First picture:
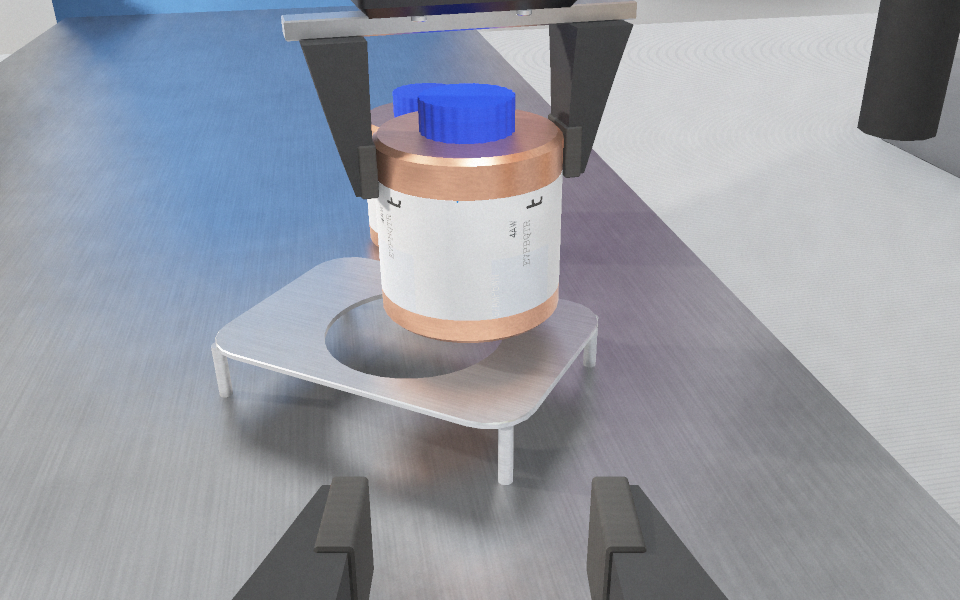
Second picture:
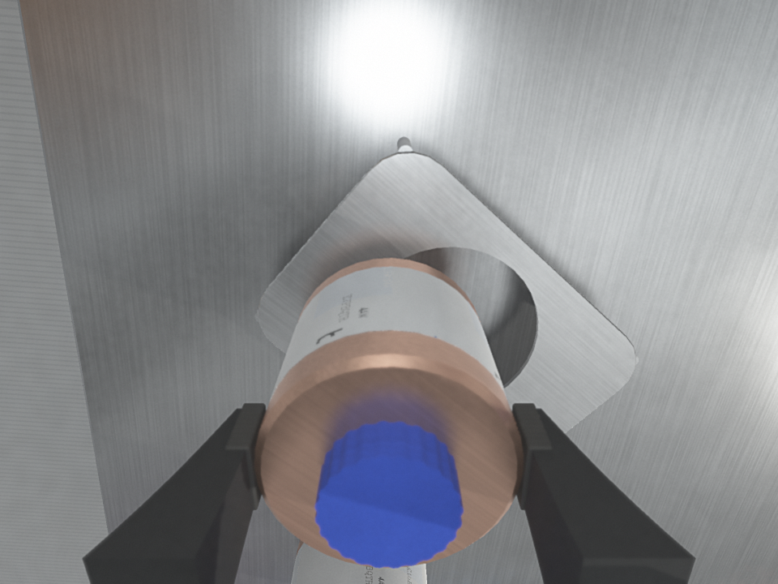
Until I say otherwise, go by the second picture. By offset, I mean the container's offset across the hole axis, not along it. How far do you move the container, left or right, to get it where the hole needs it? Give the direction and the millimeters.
21.5 mm right
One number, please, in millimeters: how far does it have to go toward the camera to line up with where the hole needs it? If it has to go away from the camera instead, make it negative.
-3.5 mm
